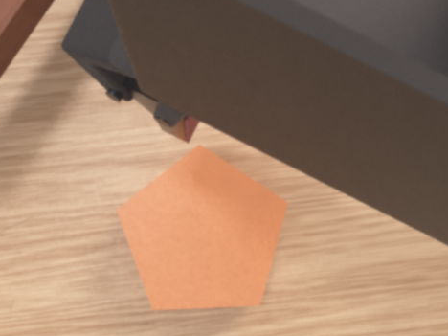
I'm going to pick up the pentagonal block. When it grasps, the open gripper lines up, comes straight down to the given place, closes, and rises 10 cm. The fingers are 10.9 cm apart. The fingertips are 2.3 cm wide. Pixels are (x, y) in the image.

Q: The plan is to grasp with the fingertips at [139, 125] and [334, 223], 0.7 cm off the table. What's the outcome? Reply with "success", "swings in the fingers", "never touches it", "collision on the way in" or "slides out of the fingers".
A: success
